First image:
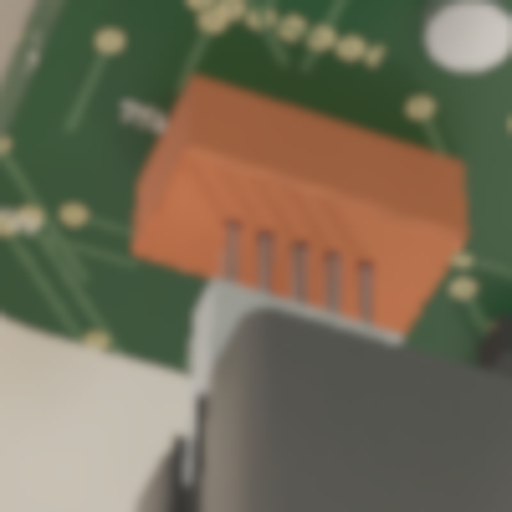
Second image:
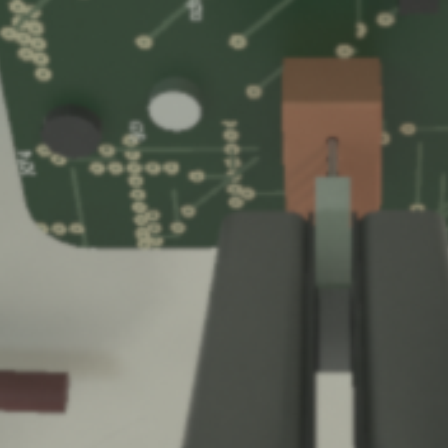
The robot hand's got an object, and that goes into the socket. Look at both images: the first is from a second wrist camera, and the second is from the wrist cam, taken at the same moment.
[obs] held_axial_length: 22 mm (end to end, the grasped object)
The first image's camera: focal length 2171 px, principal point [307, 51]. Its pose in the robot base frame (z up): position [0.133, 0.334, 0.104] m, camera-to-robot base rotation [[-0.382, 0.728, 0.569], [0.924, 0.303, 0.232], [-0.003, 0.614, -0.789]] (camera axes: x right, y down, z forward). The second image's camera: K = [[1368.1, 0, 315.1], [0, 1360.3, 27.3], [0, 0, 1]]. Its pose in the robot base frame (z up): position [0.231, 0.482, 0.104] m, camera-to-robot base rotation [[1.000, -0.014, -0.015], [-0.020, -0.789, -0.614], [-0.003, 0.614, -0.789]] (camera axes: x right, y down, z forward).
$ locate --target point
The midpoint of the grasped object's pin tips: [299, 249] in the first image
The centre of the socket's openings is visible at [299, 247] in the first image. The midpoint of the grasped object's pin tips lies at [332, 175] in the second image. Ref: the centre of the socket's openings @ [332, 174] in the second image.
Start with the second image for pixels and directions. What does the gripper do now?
It's lined up and straight, so guide it straight in.
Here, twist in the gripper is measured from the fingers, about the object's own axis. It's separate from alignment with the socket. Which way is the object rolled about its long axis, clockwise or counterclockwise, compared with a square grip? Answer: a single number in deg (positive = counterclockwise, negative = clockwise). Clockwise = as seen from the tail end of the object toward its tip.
0
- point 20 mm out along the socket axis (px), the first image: [297, 465]
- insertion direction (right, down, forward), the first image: [0.00, -0.61, 0.79]
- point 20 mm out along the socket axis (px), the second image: [333, 311]
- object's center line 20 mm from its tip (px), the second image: [333, 312]
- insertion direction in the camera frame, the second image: [0.00, -0.61, 0.79]
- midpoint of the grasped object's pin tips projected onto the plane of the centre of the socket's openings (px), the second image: [332, 174]
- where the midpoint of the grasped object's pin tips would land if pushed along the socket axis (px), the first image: [299, 247]
